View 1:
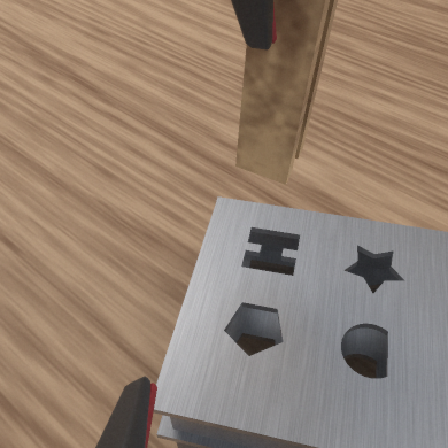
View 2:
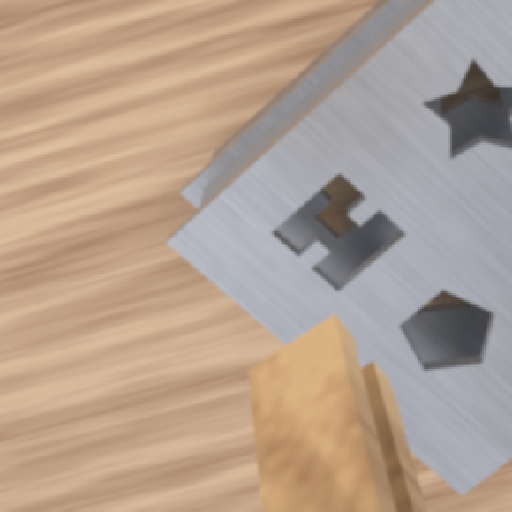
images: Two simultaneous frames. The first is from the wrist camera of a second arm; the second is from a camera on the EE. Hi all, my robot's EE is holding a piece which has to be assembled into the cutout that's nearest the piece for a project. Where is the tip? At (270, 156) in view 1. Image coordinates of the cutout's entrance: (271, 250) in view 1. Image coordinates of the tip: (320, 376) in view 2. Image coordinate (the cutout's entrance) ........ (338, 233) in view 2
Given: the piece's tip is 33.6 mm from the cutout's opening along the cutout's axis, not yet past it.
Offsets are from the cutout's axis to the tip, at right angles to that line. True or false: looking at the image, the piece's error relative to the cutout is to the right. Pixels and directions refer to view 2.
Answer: False
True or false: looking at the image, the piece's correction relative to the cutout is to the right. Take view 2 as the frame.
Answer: True
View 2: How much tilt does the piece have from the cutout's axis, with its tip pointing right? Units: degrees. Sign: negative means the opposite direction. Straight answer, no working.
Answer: -8
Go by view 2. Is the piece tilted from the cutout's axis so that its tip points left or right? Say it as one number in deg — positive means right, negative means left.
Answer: -8
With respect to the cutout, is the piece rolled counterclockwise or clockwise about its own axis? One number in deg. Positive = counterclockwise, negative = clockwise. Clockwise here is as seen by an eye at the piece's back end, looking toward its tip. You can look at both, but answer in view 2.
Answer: -11
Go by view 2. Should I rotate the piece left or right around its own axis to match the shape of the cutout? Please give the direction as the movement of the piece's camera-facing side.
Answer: left
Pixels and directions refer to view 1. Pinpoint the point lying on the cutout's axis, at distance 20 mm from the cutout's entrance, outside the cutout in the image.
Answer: (274, 201)
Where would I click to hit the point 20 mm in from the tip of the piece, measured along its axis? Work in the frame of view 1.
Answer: (280, 93)
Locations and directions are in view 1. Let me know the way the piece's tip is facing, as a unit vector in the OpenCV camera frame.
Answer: [-0.04, 0.62, 0.78]
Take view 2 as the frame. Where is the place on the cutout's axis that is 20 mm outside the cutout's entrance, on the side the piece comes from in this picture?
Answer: (338, 310)
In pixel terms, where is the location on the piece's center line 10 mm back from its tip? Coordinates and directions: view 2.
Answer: (331, 432)
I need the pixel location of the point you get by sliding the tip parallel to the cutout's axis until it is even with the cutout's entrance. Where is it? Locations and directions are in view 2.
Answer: (323, 234)
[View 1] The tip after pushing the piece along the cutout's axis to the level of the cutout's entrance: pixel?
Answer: (266, 245)
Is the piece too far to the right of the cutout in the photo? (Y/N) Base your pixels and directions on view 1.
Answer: N
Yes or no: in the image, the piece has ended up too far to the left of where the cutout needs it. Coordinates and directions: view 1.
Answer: Yes
